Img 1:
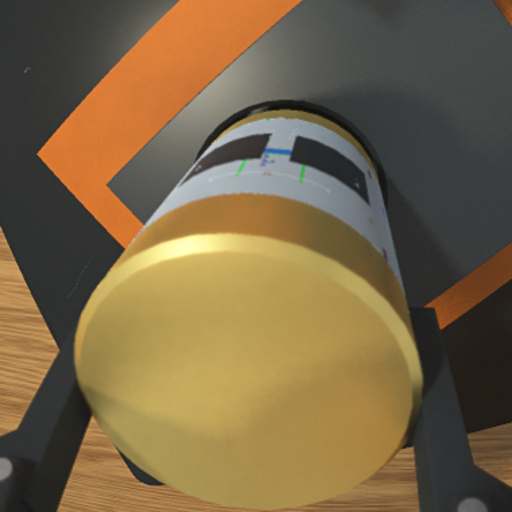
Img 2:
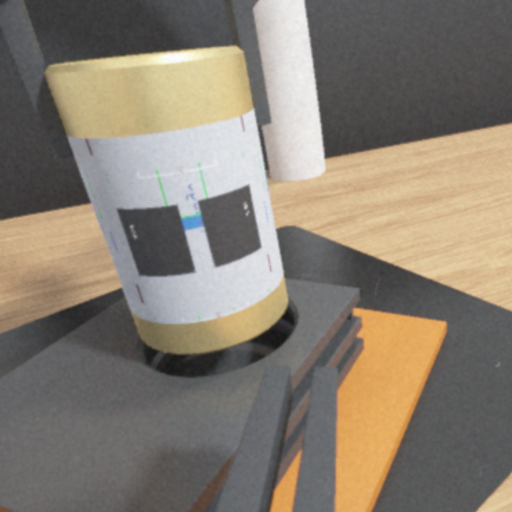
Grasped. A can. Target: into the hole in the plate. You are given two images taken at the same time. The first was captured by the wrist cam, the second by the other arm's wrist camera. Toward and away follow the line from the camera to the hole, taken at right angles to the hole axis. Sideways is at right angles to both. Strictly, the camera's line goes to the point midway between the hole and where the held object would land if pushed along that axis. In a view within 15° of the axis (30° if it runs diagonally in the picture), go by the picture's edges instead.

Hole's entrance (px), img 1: (287, 199)
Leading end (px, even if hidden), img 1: (286, 201)
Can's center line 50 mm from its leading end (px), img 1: (271, 266)
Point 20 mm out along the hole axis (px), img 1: (282, 219)
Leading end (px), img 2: (216, 313)
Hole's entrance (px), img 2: (220, 325)
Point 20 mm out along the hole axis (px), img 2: (210, 288)
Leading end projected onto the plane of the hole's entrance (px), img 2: (220, 328)
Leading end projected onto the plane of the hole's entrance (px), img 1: (288, 194)
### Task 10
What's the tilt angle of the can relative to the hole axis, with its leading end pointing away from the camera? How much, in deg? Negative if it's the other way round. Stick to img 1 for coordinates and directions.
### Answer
-1.4
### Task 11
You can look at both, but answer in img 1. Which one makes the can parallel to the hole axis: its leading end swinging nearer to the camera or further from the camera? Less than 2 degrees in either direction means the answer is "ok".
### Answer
ok
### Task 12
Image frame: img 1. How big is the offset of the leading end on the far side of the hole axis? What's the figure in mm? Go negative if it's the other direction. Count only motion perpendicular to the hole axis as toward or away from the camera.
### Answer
-2.1
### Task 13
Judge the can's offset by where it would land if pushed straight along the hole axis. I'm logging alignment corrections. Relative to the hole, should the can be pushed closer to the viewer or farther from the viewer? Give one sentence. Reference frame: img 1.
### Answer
It should be pushed farther from the viewer.
